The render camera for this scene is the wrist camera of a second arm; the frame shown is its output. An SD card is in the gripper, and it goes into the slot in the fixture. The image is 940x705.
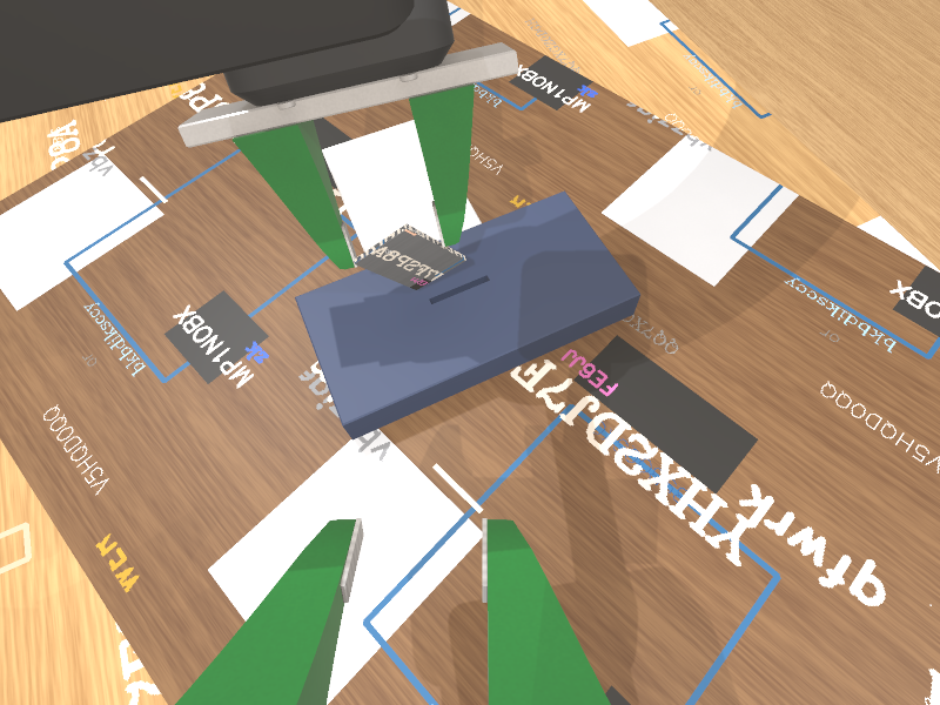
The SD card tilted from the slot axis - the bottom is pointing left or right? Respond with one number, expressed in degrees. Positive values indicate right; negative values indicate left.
+33
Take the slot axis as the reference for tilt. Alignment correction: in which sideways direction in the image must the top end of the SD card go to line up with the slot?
Right
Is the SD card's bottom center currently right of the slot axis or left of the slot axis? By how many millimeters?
6 mm left
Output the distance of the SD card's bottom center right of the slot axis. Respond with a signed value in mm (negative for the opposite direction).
-6
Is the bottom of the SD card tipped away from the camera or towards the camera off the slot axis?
Away
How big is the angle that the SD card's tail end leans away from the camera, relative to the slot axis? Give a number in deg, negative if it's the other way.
-9
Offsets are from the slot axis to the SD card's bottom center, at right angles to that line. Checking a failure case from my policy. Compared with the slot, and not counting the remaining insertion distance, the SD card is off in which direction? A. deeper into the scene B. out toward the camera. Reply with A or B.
A
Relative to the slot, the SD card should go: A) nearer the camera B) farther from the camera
A
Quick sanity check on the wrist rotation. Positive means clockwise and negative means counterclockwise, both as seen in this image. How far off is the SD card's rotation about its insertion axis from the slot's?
14°
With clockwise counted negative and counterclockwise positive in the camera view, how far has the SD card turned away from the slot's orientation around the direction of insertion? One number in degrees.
-14°
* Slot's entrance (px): [459, 289]
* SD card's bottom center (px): [440, 273]
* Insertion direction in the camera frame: [0.04, 0.48, 0.88]
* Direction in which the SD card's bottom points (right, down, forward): [0.56, 0.20, 0.81]
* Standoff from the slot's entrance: 10 mm
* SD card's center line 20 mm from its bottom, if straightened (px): [434, 239]
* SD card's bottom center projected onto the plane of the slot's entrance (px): [443, 289]
